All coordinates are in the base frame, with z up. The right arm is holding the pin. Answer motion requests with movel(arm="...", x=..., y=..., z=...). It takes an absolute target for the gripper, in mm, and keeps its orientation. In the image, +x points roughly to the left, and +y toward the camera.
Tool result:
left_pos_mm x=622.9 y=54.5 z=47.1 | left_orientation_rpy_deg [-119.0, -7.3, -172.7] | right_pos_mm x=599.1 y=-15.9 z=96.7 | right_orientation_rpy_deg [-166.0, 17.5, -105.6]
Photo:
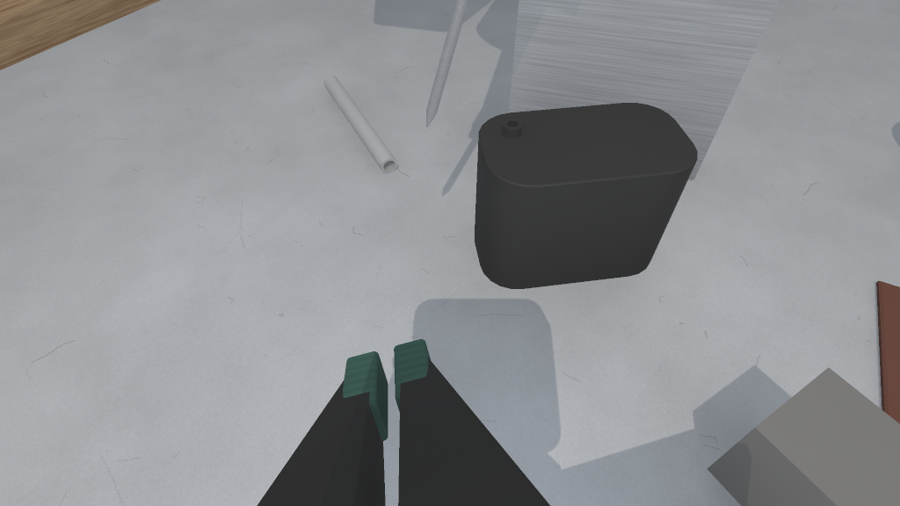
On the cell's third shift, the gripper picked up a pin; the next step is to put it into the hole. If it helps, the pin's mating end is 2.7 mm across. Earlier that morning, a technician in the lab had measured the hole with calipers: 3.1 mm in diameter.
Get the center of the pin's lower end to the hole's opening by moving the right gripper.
movel(arm="right", x=574.3, y=-28.7, z=87.4)
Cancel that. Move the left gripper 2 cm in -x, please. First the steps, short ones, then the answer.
Now at x=622.9 y=54.5 z=47.1
Move by x=-20.0 y=0.0 z=0.0
x: 622.9 - 20.0 = 602.9
y: 54.5 + 0.0 = 54.5
z: 47.1 + 0.0 = 47.1
Final answer: movel(arm="left", x=602.9, y=54.5, z=47.1)
